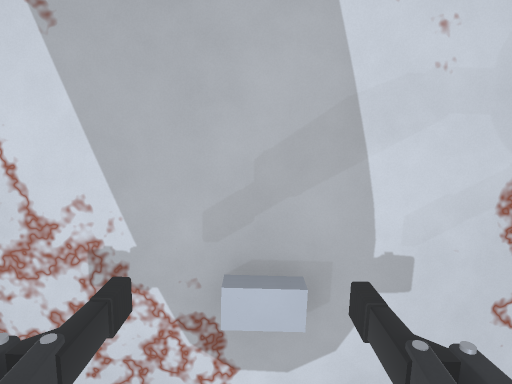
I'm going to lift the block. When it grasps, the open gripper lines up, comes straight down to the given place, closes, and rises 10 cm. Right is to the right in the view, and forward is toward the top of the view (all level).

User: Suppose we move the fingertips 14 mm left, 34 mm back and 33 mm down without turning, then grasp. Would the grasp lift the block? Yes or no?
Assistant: No

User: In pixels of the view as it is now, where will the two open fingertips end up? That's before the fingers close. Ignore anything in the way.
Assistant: [132, 321] and [306, 324]
